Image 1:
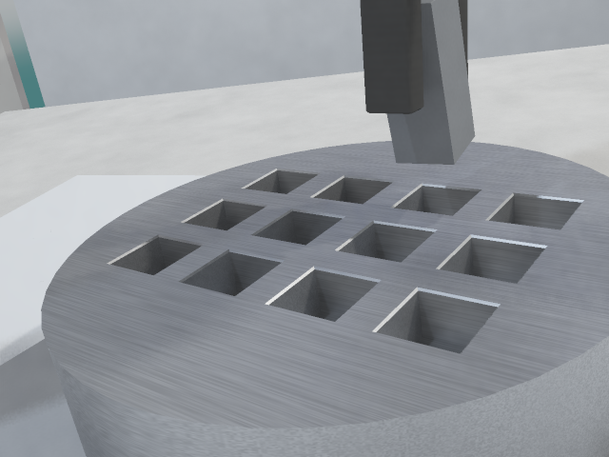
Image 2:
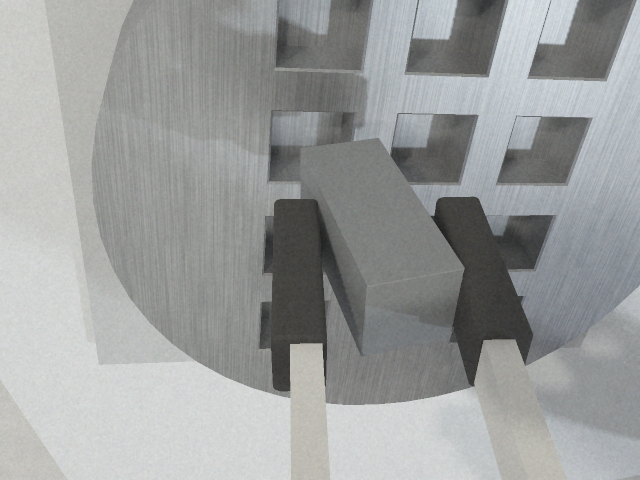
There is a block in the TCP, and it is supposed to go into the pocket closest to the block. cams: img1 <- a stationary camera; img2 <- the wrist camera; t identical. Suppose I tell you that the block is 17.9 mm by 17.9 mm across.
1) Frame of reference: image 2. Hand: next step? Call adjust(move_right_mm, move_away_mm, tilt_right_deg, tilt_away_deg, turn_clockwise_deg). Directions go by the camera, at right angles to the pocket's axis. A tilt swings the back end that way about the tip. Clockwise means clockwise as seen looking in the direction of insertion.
adjust(-4.7, 1.8, -7, -3, 5)
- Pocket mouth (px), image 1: (436, 198)
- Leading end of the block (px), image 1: (435, 149)
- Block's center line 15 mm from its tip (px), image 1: (428, 102)
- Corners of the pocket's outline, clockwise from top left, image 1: (392, 207), (422, 184), (479, 190), (451, 214)
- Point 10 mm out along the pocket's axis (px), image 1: (433, 168)
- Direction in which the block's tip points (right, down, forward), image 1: [0.23, 0.84, 0.49]
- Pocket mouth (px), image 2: (311, 149)
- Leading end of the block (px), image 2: (338, 176)
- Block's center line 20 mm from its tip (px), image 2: (366, 229)
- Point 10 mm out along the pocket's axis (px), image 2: (316, 170)
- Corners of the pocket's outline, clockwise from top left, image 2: (273, 112), (355, 113), (345, 182), (269, 182)
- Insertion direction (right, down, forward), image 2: [-0.13, -0.61, 0.78]
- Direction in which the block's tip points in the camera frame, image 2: [-0.27, -0.61, 0.74]
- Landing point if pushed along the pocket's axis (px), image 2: (327, 138)
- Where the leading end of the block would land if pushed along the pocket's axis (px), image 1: (440, 204)
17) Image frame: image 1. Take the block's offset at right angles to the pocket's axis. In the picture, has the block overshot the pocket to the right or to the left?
It has overshot to the right.
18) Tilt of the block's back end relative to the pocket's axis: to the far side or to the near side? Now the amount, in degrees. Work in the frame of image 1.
6.8° to the near side
